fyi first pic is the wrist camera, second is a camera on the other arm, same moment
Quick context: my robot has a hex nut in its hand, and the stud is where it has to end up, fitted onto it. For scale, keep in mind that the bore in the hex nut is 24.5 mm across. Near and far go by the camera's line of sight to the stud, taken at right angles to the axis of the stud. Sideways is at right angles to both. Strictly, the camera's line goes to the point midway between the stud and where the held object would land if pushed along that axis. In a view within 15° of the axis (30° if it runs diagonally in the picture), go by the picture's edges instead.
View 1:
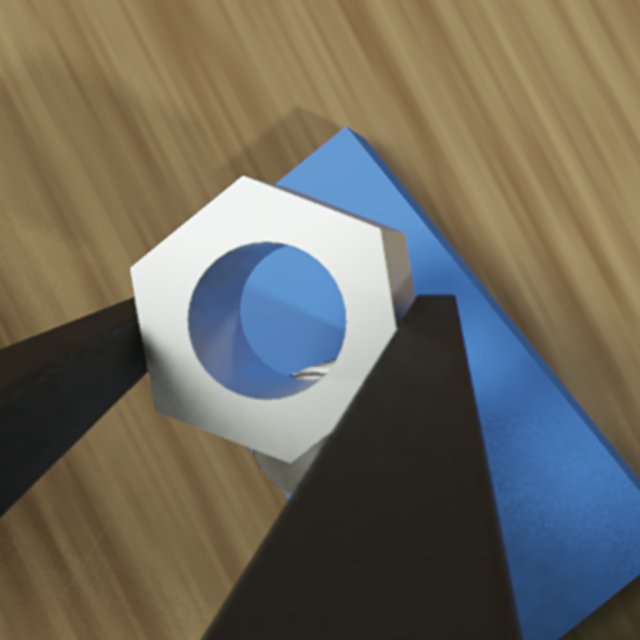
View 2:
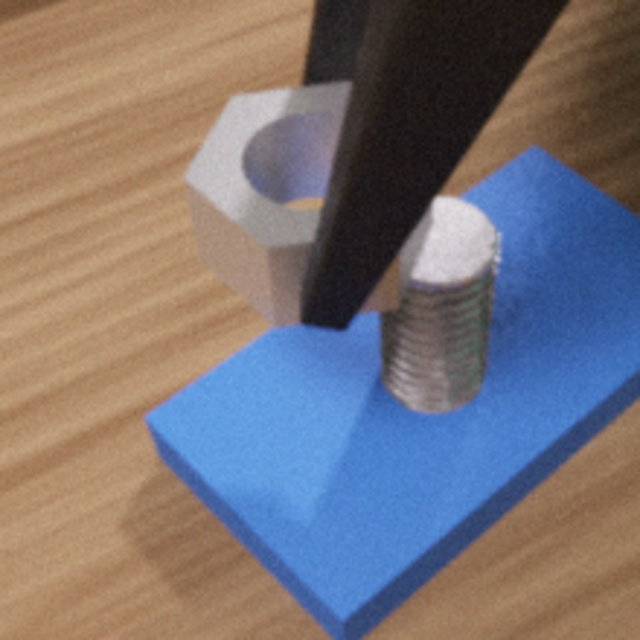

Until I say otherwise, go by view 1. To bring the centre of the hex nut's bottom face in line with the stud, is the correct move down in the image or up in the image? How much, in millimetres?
down, 21 mm

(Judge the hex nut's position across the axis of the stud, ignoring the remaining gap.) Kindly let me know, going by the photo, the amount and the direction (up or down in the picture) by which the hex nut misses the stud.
Up, 21 mm
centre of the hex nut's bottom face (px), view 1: [308, 310]
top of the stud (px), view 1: [312, 436]
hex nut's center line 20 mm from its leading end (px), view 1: [267, 320]
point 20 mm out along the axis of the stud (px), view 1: [268, 462]
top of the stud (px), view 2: [437, 238]
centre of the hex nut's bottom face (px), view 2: [318, 243]
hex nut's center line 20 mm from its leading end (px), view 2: [312, 160]
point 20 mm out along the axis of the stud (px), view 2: [440, 158]
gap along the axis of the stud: 1 mm
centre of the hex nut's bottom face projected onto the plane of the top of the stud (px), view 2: [318, 246]
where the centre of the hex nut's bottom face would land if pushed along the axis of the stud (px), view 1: [310, 310]

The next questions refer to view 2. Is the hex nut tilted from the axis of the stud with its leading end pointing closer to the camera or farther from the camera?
closer
